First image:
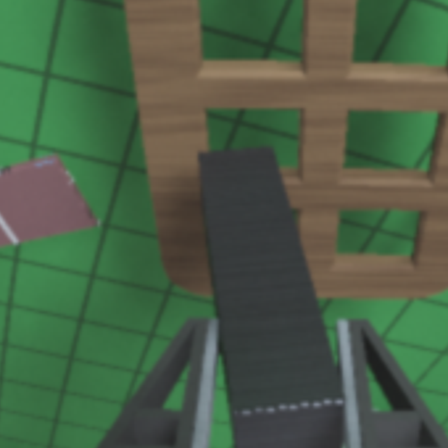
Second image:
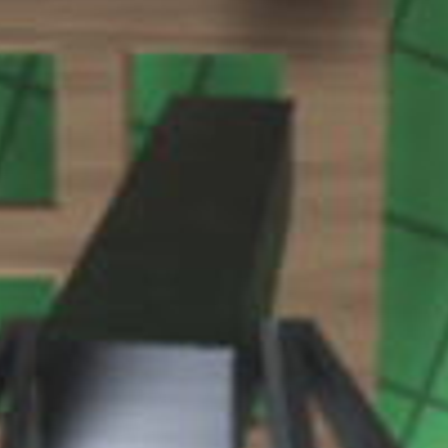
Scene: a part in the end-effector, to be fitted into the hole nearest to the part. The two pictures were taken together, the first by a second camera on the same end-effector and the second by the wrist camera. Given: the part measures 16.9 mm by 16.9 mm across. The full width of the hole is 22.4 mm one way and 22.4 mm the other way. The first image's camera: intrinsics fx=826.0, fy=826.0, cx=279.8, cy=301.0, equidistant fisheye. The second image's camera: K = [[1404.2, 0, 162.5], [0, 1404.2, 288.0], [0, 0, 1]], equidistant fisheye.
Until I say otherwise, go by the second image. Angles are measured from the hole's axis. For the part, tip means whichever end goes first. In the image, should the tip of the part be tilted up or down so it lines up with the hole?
down
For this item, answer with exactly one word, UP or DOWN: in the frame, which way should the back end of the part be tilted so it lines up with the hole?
UP
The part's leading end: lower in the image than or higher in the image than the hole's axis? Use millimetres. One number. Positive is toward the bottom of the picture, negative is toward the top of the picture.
2.7
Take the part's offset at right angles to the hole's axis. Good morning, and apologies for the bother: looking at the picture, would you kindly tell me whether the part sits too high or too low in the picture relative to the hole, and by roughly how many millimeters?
Too low, by 2.7 mm
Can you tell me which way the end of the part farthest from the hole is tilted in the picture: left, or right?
Left
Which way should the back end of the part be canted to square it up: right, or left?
It should be canted right.
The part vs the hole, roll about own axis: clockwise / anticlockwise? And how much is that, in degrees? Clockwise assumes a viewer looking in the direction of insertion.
0.0°
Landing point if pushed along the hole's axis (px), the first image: (239, 138)
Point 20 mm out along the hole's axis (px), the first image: (250, 205)
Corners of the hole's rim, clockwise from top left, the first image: (204, 111), (300, 112), (297, 180), (209, 180)
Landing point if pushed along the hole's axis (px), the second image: (227, 146)
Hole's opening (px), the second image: (206, 128)
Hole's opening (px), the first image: (252, 147)
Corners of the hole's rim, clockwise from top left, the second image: (130, 51), (283, 54), (280, 204), (129, 203)
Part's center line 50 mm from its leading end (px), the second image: (181, 298)
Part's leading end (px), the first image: (236, 181)
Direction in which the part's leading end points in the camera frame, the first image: [-0.15, -0.63, 0.76]
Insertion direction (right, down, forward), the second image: [0.00, -0.18, 0.98]
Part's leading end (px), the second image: (232, 155)
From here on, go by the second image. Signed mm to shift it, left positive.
3.1 mm
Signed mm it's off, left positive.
-3.1 mm
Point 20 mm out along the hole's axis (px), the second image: (210, 138)
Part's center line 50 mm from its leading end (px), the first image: (265, 323)
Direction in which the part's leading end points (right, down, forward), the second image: [0.15, -0.39, 0.91]
